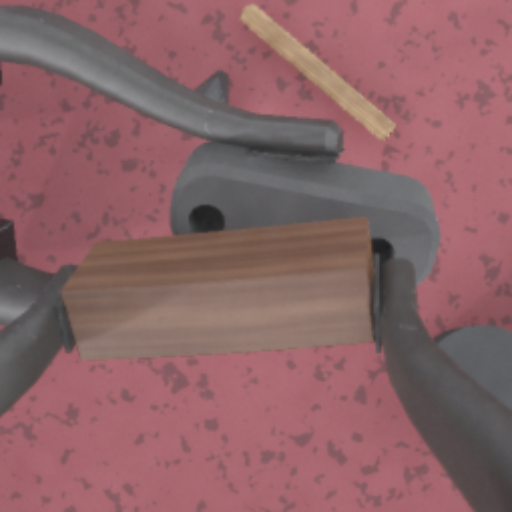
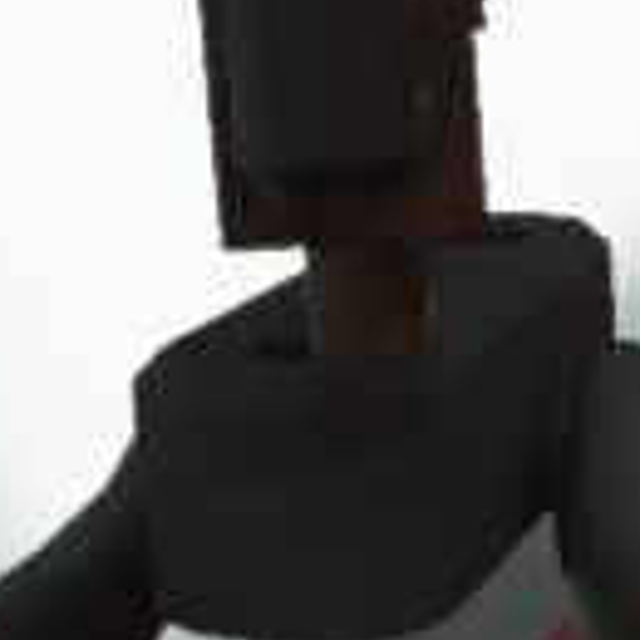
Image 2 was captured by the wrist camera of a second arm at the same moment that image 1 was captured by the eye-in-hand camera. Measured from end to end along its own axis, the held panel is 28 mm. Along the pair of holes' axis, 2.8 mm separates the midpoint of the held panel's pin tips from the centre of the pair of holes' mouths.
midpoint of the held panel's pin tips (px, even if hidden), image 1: (240, 245)
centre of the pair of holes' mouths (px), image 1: (291, 238)
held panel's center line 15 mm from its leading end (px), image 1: (227, 281)
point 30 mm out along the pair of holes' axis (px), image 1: (281, 318)
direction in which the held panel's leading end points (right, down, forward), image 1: [0.05, -0.27, 0.96]
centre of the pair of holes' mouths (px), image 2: (405, 286)
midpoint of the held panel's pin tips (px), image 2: (382, 276)
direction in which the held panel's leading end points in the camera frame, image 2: [0.06, 0.99, 0.09]
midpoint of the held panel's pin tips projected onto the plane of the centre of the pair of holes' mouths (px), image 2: (385, 320)
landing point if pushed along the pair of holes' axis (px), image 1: (241, 239)

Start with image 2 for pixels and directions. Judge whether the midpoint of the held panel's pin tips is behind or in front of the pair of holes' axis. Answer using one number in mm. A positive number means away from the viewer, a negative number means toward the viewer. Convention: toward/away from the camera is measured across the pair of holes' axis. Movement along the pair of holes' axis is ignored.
-9.5

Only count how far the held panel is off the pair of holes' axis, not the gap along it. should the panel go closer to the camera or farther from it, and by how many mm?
farther from the camera, 9.5 mm

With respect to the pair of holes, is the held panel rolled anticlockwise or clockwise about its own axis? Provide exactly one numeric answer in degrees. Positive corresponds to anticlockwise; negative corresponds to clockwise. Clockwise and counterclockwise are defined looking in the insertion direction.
19

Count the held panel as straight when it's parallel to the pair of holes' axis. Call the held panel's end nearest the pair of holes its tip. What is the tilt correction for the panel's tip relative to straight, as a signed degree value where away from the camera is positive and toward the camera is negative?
-2°

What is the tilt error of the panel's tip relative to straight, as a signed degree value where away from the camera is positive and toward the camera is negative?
+2°

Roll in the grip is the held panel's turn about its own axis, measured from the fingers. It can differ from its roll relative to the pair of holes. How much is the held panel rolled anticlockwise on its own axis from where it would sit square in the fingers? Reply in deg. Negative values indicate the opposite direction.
4
